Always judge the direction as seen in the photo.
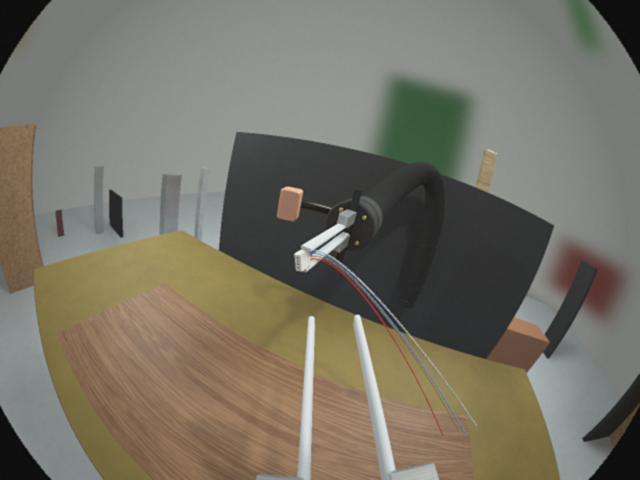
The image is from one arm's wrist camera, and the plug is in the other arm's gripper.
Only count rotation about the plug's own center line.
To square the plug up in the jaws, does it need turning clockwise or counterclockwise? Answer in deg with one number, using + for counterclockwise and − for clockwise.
-17
